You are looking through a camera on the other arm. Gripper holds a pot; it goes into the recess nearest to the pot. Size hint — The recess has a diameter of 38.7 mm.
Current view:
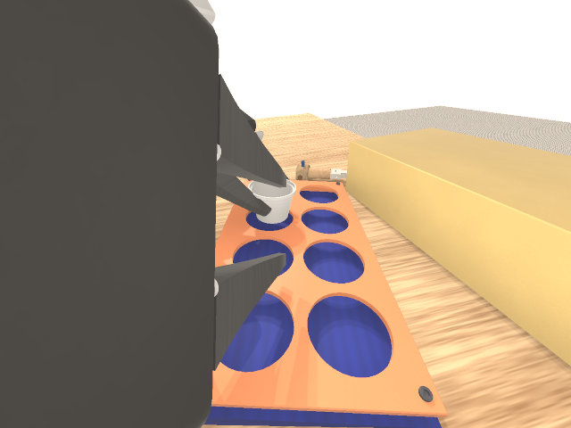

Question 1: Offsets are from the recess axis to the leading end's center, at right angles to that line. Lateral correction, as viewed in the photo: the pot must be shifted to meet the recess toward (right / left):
Left
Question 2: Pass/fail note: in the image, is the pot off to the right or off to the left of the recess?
Off to the right
